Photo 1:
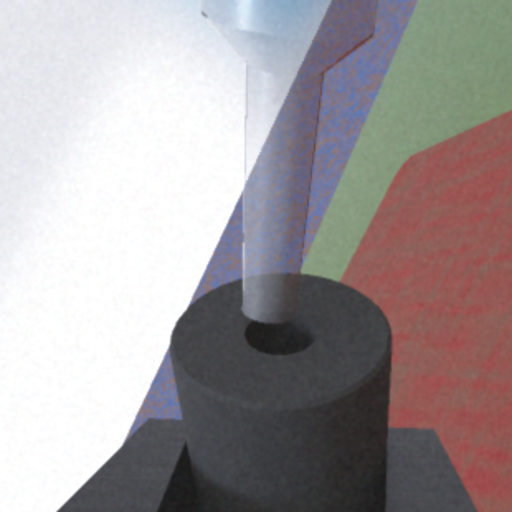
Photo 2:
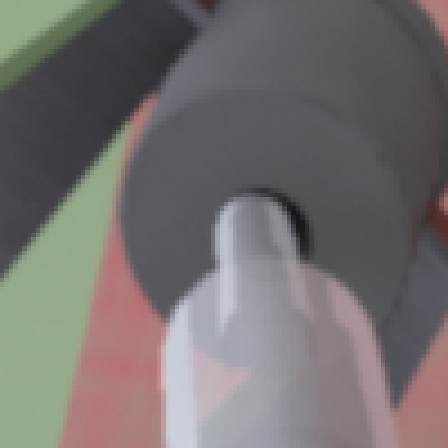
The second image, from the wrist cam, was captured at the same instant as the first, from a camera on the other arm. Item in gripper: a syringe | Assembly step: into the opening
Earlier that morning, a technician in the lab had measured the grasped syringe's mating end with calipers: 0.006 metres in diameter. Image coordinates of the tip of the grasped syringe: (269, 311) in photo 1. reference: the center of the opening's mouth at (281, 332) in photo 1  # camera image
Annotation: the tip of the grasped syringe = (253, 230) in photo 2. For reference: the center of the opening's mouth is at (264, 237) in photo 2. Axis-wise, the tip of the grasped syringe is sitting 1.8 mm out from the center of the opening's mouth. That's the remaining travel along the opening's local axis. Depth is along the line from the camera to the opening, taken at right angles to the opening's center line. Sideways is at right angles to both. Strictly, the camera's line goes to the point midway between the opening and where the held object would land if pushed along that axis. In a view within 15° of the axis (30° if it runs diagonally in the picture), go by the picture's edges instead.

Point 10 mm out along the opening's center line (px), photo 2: (240, 300)
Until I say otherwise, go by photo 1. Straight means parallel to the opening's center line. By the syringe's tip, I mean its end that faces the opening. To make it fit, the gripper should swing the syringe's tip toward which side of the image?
Right
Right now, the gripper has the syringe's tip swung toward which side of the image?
Left
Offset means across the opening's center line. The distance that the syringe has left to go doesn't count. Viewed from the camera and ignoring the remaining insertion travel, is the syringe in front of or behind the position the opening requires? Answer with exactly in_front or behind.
behind
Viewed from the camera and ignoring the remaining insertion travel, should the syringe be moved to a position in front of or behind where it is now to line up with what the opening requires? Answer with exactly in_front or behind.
in_front
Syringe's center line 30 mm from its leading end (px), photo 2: (278, 413)
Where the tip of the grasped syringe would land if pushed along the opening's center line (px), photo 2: (258, 219)
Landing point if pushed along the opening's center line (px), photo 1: (270, 328)
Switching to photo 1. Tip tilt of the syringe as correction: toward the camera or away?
As correction, the tip should be tilted 10° away from the camera.
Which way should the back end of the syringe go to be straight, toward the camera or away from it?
Toward the camera, by 10°.
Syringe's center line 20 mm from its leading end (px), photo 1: (285, 67)
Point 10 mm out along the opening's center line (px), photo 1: (274, 233)
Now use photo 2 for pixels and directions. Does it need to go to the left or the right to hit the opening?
right
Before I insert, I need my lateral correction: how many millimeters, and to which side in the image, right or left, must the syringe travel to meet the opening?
0.8 mm, right
